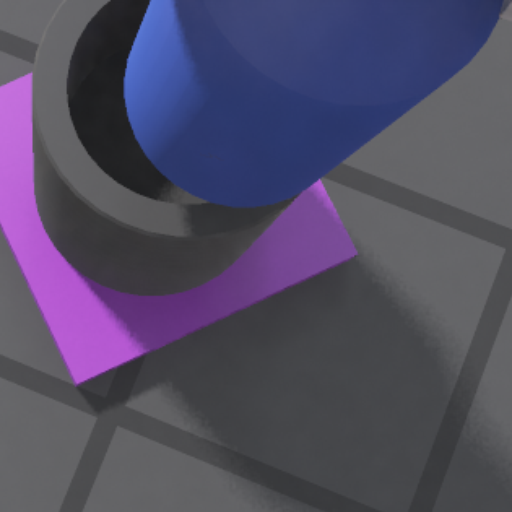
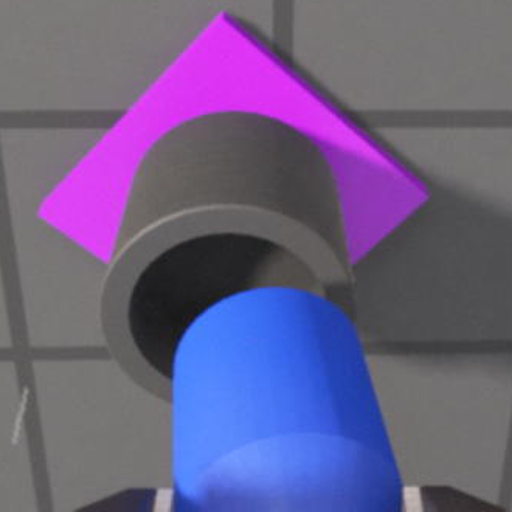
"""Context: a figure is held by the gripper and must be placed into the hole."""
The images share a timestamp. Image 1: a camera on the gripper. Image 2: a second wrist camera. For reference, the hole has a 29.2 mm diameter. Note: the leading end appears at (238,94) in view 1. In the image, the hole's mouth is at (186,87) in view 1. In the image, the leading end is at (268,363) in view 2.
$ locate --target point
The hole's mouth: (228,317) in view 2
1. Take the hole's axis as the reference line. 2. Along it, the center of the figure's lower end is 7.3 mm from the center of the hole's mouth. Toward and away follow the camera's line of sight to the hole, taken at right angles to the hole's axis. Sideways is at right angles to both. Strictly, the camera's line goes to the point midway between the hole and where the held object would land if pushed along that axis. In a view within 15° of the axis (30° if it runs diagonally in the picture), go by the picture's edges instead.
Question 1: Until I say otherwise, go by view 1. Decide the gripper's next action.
Swing the figure's back end 5° left, pivoting on its leading end. Move the figure 5.9 mm left and 2.1 mm to the far side. Then slide it straight in.
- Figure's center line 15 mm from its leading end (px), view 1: (292,23)
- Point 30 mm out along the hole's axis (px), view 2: (219,482)
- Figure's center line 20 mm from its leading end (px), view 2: (285,475)
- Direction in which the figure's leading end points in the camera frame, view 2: [-0.14, -0.40, 0.90]
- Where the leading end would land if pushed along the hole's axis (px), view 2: (268,330)
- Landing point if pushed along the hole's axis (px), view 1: (223,122)
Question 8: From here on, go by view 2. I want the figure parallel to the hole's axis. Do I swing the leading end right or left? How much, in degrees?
Right, 5°
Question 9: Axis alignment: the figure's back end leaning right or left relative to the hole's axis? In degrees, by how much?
Right, 5°
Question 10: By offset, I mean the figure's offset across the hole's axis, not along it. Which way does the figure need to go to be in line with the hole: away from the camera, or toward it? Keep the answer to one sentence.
It needs to go toward the camera.
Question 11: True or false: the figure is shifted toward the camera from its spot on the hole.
False
